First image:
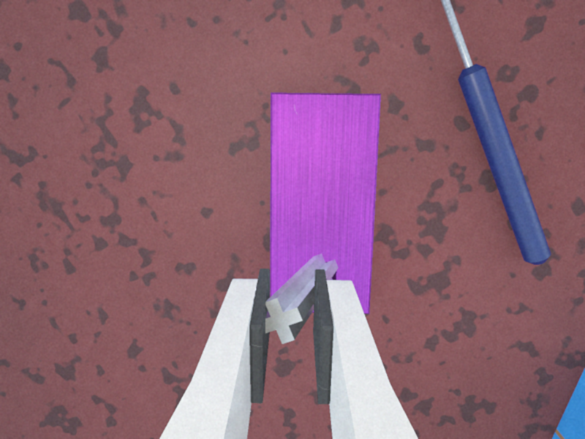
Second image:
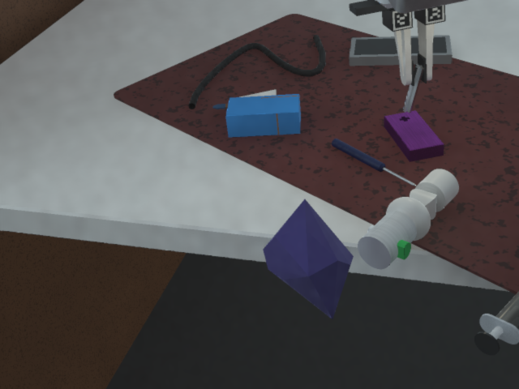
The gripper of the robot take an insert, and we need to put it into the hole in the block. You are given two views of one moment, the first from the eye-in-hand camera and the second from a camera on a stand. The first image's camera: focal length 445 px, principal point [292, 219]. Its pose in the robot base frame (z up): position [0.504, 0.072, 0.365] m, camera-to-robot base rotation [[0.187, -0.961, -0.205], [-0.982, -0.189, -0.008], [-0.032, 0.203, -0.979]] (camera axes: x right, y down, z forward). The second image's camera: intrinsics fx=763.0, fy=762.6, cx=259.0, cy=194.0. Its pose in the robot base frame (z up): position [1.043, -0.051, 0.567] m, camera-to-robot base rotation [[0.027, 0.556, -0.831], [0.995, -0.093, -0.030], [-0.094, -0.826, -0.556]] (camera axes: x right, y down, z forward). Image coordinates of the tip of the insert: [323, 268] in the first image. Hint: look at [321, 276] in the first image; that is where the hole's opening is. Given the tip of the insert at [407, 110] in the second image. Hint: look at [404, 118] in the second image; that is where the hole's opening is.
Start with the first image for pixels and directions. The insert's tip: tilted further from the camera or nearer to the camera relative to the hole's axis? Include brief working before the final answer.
Tip at [323, 268]
30 mm back along its center line: [295, 301]
If it were straight, that would be at [328, 316]
The difference has a component of 16.7 px nearer to the camera
At about 4.85 px/mm, that's 16.7 / 4.85 = 3.4 mm
Its back end leans asin(3.4 / 30) = 7° that way, so its tip points further from the camera
Answer: Further
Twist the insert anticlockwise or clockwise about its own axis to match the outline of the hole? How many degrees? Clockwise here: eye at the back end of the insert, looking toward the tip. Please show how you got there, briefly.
Across its tip, its midline runs from [317, 255] to [328, 282]
Matched to the hole, that would run from [323, 254] to [322, 283]
So it's rolled about 25° anticlockwise
Answer: 25° clockwise
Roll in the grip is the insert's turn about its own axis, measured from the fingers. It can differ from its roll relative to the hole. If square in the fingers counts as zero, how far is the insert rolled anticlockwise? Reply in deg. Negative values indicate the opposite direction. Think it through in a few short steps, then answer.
Across its tip, its midline runs from [317, 255] to [328, 282]
Square in the fingers, that would run from [323, 254] to [322, 283]
So it's rolled about 24° anticlockwise
Answer: +24
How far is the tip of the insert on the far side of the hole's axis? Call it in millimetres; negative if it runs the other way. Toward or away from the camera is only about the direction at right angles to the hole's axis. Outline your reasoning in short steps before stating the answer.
The first image: tip at [323, 268], hole at [321, 276]
The second image: tip at [407, 110], hole at [404, 118]
Let g be the gap along the axis, d the offset away from the first image's camera, and s the offset to the right in the first image
s ≈ 0.7 mm
In the first image it looks -1.9 mm out along the axis: 0.33 g + 0.95 d - 0.01 s = -1.9
In the second image it looks 7.0 mm out along the axis: 0.88 g + 0.42 d - 0.23 s = 7.0
Solving: g = 10.9 mm, d = -5.8 mm
Answer: -5.8
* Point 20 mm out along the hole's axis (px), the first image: [323, 303]
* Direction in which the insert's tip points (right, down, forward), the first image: [0.24, -0.11, 0.96]
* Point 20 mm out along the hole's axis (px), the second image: [404, 98]
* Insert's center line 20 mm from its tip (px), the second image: [413, 89]
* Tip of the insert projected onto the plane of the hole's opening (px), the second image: [406, 122]
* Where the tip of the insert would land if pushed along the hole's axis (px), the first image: [321, 256]
